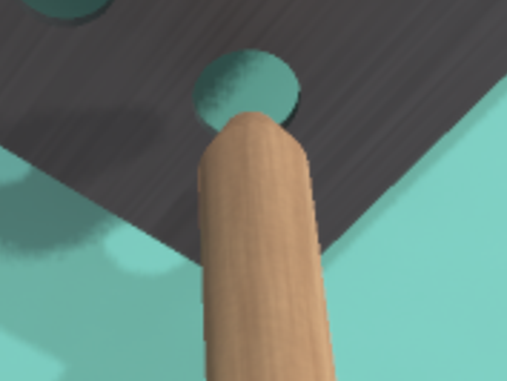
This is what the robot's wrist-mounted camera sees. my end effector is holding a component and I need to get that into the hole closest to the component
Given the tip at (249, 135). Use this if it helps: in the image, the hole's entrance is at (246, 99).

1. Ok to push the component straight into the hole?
Yes. It's lined up and straight, so slide it straight in.
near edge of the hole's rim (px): (242, 50)
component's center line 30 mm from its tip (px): (269, 363)
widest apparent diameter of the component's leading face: 56 px
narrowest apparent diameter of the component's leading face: 48 px
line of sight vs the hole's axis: 32°
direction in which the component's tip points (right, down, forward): [-0.02, -0.74, 0.67]
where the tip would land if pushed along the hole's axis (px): (246, 97)
